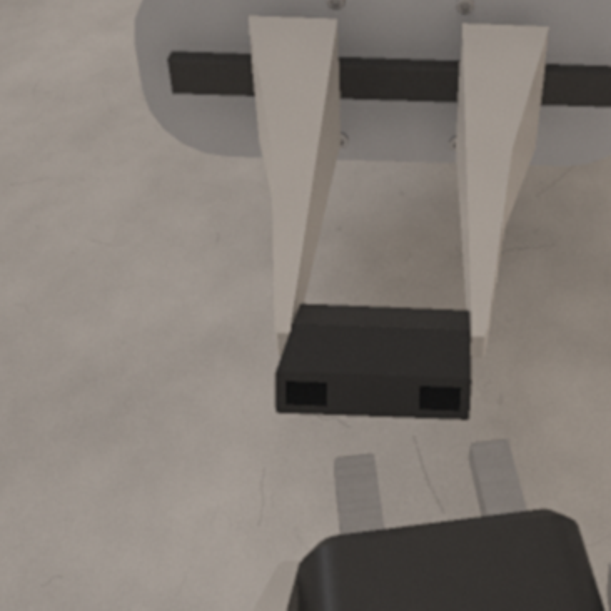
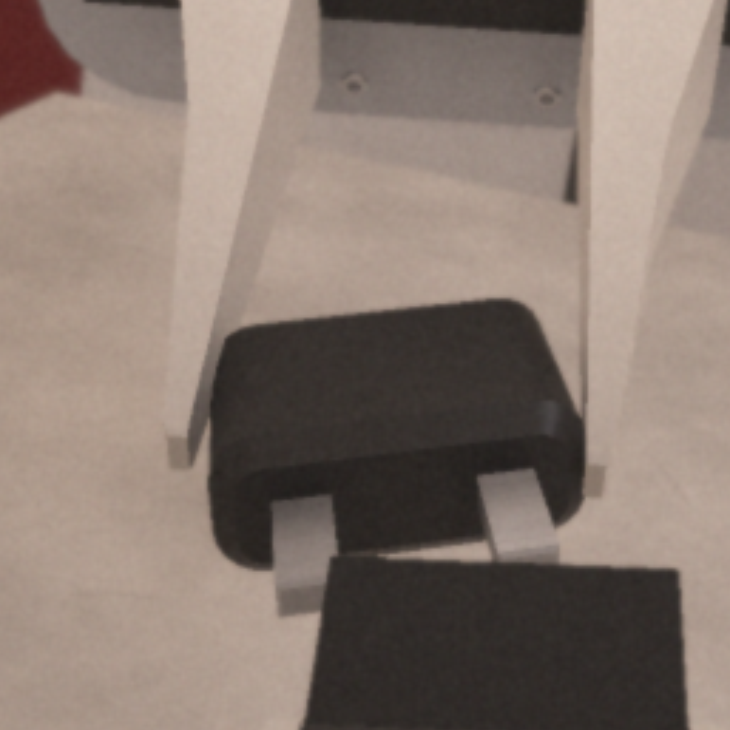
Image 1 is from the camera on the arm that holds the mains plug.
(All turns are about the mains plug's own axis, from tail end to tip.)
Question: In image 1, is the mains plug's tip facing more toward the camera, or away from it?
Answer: Away
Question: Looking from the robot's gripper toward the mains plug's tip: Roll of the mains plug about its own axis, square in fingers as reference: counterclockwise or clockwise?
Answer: Clockwise
